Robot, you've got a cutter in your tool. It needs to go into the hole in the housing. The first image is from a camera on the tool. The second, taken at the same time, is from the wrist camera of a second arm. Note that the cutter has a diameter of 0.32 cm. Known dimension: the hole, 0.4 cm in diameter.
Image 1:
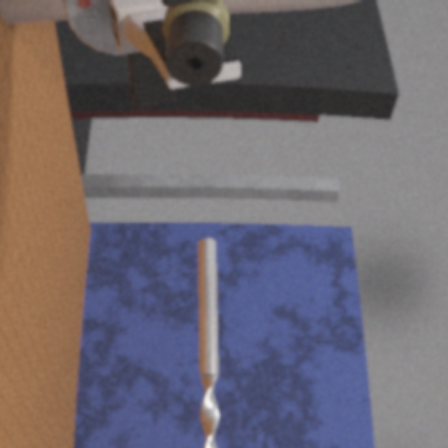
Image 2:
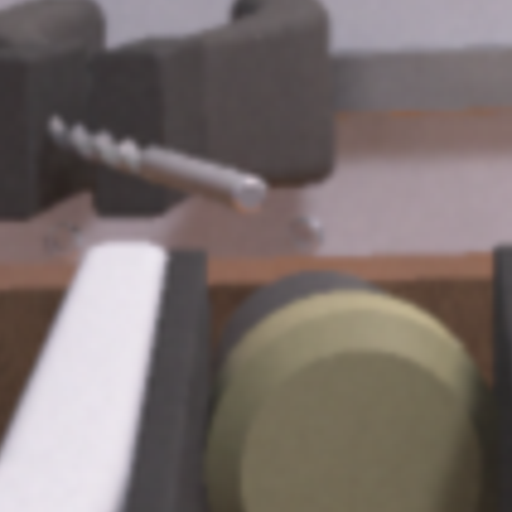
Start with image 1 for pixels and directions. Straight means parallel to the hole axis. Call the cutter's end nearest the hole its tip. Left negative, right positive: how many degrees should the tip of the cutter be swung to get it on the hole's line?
2°

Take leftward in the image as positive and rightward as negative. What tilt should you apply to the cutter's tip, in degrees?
-2°

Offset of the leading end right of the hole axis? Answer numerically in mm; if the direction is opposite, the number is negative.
3.6

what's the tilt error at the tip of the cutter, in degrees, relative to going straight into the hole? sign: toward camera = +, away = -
+19°

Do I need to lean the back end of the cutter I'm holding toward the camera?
Yes.

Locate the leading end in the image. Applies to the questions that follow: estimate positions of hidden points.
[206, 241]

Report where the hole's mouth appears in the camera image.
[194, 64]

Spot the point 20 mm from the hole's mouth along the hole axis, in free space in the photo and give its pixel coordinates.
[191, 113]

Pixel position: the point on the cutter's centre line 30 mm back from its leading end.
[209, 403]

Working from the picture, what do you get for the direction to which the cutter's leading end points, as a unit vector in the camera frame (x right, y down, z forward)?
[-0.03, -0.98, 0.18]

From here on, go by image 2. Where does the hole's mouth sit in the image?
[317, 376]

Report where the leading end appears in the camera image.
[250, 195]

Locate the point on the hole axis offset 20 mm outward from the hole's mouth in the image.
[289, 317]

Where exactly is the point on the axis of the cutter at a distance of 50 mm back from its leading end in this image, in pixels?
[72, 137]

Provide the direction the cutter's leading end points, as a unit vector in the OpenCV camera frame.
[0.44, -0.06, -0.90]

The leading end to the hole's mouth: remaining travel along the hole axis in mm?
58.6 mm

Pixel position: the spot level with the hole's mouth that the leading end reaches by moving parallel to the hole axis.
[314, 319]

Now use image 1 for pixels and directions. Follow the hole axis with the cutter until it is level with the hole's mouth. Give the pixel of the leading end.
[209, 64]

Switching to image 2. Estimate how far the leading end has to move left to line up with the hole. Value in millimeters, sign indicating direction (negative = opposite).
-0.2

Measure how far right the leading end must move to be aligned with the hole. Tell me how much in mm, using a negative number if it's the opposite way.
0.2
